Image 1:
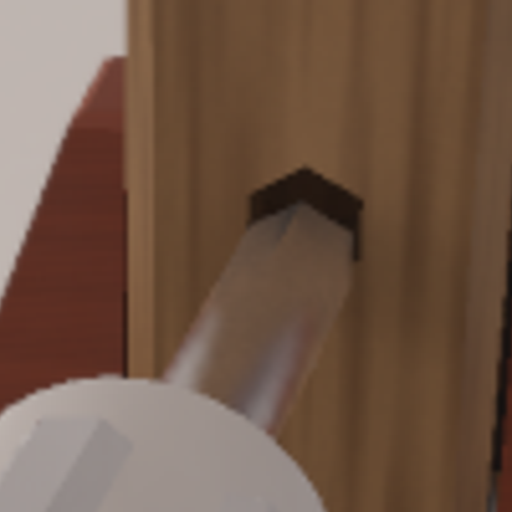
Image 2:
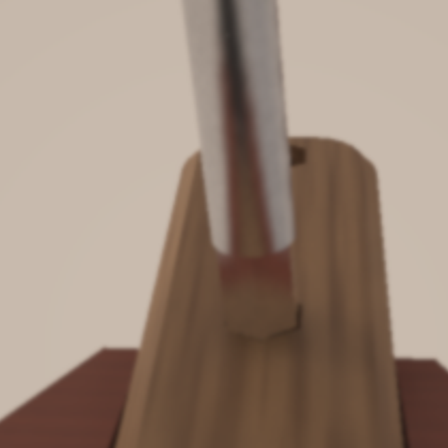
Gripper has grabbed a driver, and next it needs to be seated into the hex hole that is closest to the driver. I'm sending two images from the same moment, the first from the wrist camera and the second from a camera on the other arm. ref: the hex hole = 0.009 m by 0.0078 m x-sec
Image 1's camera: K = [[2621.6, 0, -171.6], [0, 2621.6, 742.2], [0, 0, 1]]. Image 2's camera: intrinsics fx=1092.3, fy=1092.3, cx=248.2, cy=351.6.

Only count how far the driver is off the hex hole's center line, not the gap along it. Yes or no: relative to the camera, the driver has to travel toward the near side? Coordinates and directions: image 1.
Yes

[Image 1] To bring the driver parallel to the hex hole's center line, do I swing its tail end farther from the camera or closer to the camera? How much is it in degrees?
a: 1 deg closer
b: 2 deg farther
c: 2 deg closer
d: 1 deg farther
c

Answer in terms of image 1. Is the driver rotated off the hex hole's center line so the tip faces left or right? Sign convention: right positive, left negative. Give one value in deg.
+5
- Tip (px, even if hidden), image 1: (301, 254)
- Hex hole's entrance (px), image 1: (303, 227)
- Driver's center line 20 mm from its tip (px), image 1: (230, 387)
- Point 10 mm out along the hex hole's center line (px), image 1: (284, 290)
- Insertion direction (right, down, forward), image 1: [0.27, -0.57, 0.78]
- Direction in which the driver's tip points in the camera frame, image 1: [0.36, -0.56, 0.75]
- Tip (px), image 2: (262, 320)
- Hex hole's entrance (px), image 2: (263, 314)
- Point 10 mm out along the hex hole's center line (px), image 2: (265, 230)
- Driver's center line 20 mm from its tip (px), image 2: (244, 141)
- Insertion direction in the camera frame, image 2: [0.00, 0.81, 0.58]
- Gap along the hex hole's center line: 0.5 mm
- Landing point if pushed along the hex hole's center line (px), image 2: (262, 324)
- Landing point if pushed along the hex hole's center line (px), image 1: (302, 251)

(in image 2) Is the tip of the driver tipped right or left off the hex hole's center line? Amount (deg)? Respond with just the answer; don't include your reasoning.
6 deg right

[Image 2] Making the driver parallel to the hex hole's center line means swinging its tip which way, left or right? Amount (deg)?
6 deg left
